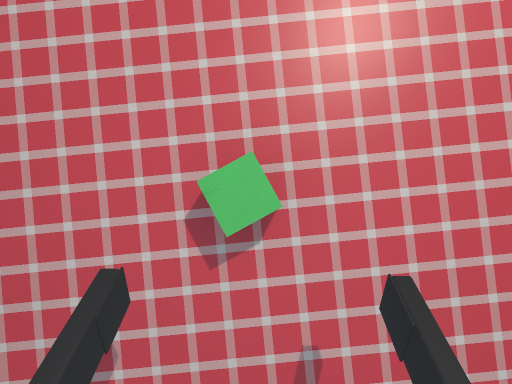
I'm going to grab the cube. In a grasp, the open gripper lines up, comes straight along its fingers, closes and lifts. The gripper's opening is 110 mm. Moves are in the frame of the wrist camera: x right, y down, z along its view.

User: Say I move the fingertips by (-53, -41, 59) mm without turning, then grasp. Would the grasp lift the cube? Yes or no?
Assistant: No

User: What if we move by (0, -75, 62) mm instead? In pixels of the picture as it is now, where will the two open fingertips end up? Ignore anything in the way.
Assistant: (165, 134) and (345, 138)

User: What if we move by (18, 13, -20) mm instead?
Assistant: (155, 334) and (453, 342)
